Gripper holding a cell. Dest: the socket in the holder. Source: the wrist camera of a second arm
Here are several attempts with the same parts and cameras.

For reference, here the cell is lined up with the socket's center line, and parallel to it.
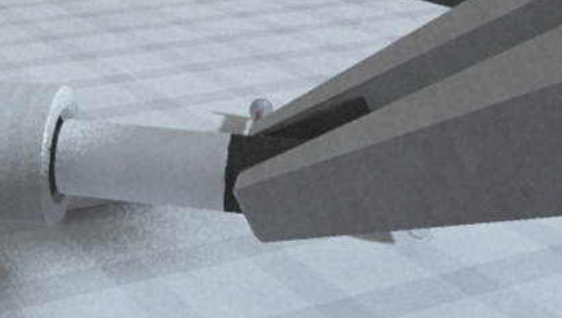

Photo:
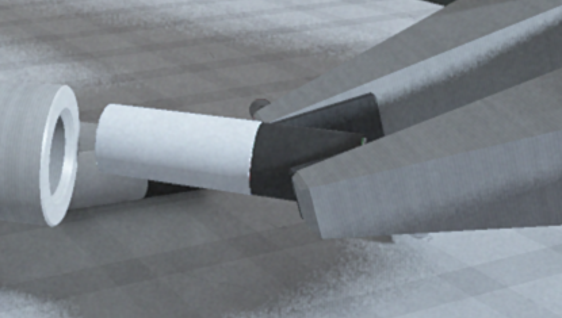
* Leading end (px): (105, 138)
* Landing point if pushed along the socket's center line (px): (84, 136)
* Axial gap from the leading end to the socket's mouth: 4.5 mm

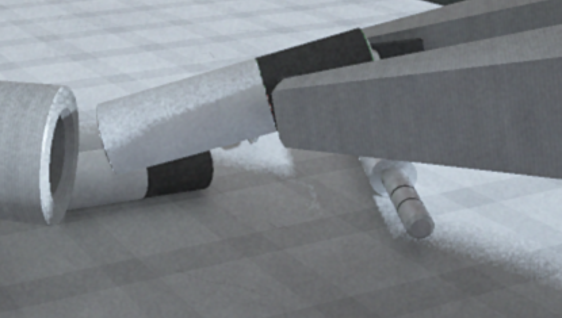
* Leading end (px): (106, 139)
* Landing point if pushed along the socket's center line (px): (69, 136)
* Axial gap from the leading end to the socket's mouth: 7.3 mm

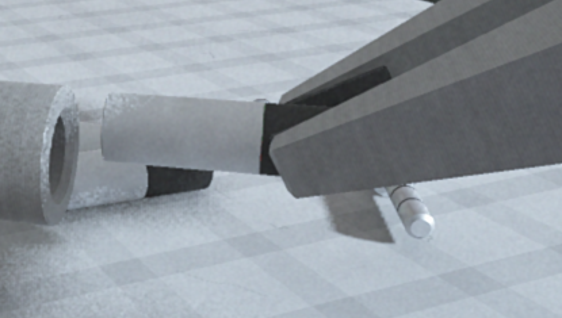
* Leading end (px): (106, 126)
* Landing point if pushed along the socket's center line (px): (84, 124)
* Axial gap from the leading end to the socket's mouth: 4.8 mm

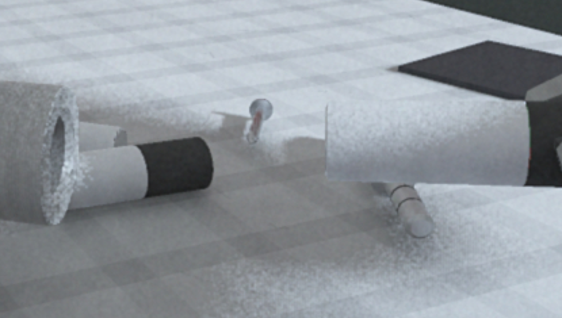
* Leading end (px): (326, 140)
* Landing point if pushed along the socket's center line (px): (69, 117)
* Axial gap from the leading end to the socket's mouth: 47.3 mm

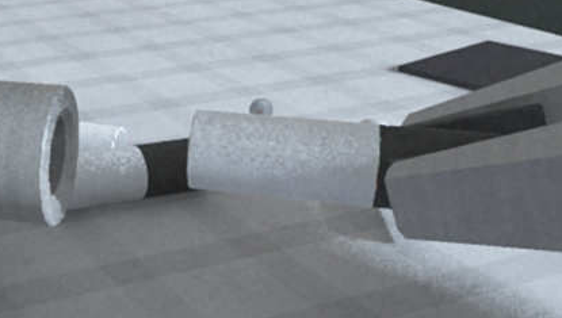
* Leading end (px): (192, 148)
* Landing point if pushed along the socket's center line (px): (61, 136)
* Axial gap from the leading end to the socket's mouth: 24.5 mm

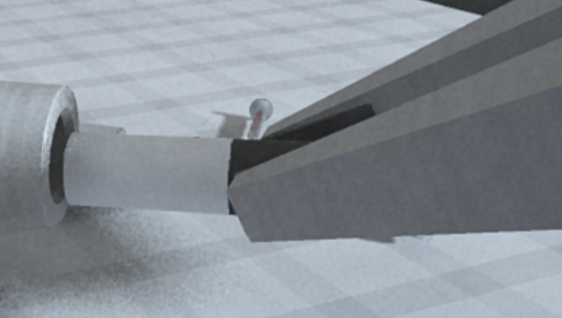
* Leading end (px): (71, 168)
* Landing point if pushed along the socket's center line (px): (68, 168)
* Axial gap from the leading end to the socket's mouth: 0.5 mm

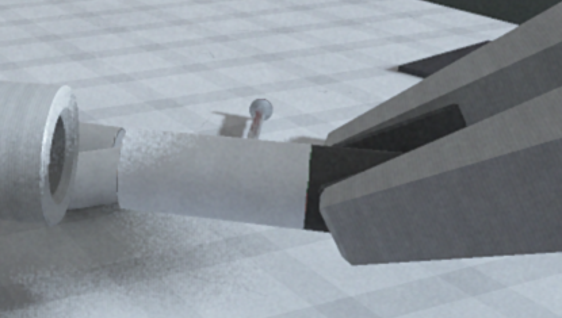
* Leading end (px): (124, 167)
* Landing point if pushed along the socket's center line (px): (48, 160)
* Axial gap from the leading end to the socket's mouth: 13.9 mm
